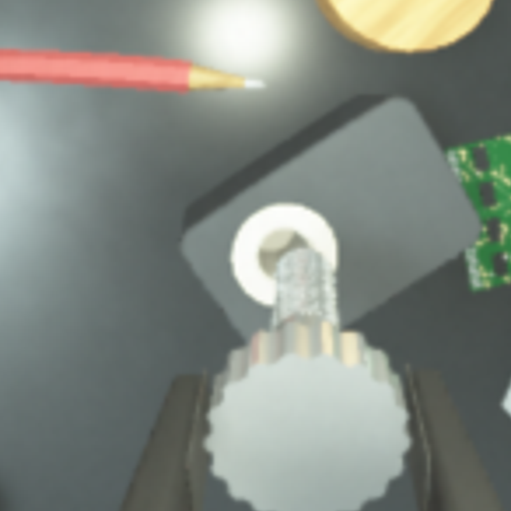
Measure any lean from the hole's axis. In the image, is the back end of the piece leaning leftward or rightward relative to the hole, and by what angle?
Leftward, 7°

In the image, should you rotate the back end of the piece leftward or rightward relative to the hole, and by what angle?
Rightward, 7°

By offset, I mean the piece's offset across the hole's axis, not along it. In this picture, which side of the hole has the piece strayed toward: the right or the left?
It has strayed toward the right.

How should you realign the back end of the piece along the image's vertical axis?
Tilt it up

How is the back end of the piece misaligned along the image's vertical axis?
Tilted down
